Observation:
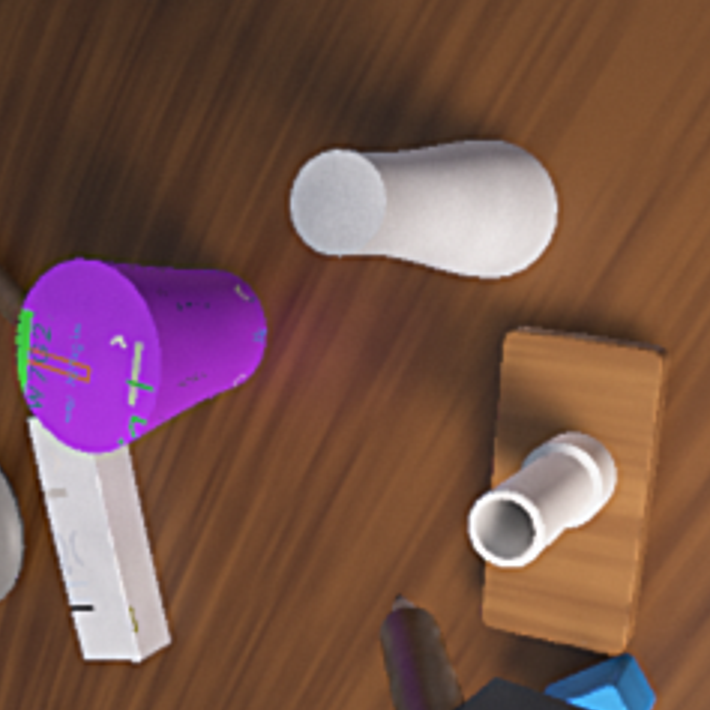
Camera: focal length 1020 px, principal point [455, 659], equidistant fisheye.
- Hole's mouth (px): [504, 529]
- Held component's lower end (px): [399, 597]
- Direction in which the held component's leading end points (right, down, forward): [-0.14, -0.40, 0.91]
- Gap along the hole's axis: 14.0 mm
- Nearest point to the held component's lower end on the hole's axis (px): [477, 550]
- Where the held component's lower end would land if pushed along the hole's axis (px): [429, 573]

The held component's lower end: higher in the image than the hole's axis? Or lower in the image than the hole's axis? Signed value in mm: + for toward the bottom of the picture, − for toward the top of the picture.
10.8

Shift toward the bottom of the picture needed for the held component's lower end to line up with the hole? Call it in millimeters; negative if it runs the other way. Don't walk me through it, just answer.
-10.8

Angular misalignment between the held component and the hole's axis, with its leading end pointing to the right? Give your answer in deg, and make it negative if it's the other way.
-31

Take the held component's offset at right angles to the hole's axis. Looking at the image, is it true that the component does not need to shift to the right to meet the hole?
No
